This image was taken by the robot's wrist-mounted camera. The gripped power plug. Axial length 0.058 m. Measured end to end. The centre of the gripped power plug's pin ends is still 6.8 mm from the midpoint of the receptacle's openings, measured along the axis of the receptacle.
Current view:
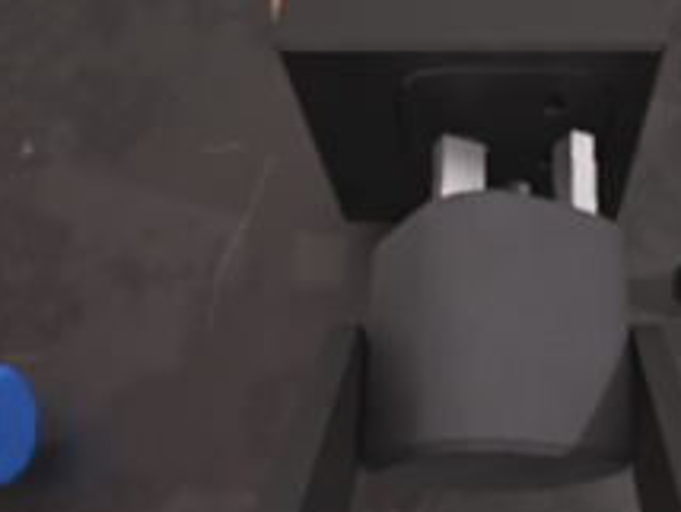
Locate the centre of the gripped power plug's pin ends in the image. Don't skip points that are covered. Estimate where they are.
(496, 152)
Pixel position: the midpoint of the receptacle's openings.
(504, 134)
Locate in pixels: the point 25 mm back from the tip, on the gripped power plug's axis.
(495, 279)
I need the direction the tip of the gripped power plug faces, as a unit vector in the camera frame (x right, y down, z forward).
[0.00, -0.92, 0.39]
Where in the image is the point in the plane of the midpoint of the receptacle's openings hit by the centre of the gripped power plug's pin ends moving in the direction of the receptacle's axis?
(496, 120)
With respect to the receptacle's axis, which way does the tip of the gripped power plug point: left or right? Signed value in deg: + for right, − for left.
0
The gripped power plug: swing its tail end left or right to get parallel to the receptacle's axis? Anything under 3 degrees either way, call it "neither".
neither
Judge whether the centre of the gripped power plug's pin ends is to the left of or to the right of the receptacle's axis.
left
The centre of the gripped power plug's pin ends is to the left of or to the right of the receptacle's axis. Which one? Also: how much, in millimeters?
left, 2 mm
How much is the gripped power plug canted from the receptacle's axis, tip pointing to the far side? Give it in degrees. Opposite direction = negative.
0
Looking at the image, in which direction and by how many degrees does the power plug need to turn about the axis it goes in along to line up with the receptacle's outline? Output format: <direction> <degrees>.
counterclockwise 29
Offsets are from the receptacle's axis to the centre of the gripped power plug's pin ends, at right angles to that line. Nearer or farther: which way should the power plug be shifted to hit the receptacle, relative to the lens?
Farther
